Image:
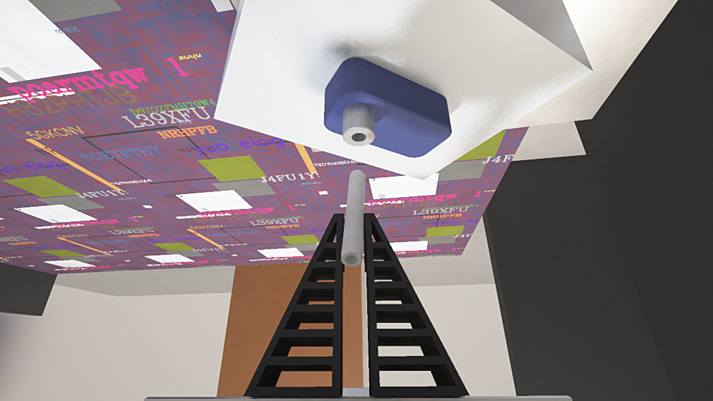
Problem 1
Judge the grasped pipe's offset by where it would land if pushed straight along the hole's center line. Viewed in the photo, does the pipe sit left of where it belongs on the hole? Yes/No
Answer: Yes

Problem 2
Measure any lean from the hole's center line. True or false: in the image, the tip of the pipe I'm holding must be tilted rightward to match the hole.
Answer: False

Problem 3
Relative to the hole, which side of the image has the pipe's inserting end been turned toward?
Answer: Right

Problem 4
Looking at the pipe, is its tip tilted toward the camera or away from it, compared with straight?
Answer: away

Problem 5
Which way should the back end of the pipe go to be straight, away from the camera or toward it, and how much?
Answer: Away from the camera, 29 degrees.

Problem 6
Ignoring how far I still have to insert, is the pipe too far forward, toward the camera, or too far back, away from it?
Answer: It's too far forward.
